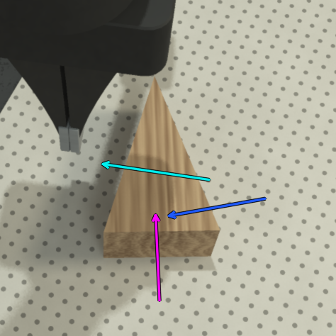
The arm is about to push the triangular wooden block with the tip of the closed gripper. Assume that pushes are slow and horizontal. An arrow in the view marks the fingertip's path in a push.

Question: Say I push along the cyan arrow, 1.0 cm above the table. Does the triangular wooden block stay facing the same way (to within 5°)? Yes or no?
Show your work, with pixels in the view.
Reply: The push goes from (209, 179) to (102, 164).
In the view, it goes mostly left.
The center of mass is at (157, 192). Projected to the push's height, it's at (155, 200).
The push's line passes above the center of mass.
Pushing left, above the center of mass, turns it counterclockwise.
Answer: No
